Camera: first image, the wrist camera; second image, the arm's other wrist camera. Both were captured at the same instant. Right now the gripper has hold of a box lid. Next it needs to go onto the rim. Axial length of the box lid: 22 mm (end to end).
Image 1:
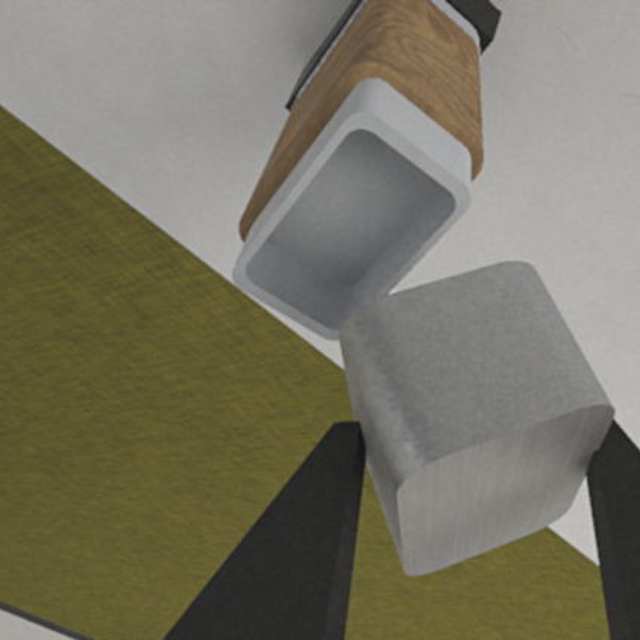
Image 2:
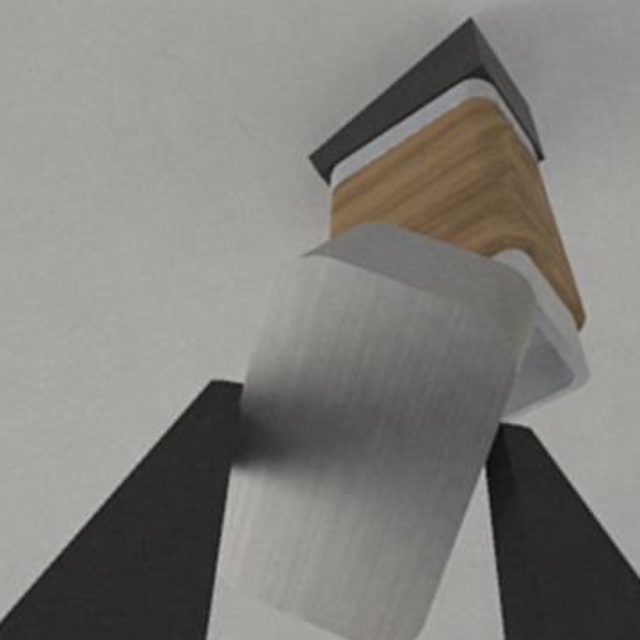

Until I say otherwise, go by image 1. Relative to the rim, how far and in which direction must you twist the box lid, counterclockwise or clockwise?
Twist it 41.1° clockwise.

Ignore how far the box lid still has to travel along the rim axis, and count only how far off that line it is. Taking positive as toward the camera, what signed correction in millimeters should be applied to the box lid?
+9.6 mm

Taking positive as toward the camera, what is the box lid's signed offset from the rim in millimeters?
-9.6 mm

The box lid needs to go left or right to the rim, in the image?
Left

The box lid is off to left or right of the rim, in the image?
Right

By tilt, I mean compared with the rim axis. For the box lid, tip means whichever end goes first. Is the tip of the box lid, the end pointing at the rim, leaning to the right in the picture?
No

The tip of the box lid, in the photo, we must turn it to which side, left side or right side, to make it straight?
right

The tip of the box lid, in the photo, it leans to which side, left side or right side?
left

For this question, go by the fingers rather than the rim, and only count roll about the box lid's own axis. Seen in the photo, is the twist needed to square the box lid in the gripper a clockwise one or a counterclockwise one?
It's a counterclockwise twist.

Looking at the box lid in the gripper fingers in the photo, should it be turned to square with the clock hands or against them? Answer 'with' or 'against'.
against

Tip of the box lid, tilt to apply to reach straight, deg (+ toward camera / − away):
-15.0°

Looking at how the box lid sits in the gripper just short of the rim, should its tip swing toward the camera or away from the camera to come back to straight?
Its tip should swing 15.0° away from the camera.
